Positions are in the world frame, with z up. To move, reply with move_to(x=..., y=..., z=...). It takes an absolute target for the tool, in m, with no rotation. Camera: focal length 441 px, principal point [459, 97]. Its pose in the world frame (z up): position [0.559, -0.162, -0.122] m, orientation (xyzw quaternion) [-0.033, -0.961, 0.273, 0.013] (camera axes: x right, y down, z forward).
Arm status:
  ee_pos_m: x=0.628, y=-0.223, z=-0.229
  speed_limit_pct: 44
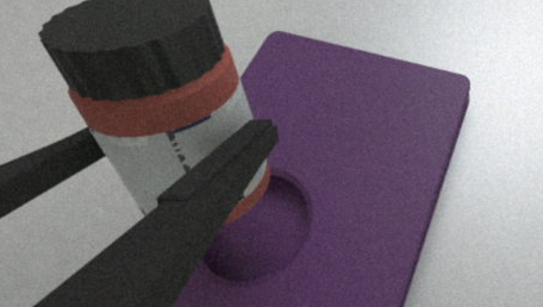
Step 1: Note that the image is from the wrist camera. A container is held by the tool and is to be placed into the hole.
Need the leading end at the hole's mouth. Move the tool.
move_to(x=0.623, y=-0.219, z=-0.249)
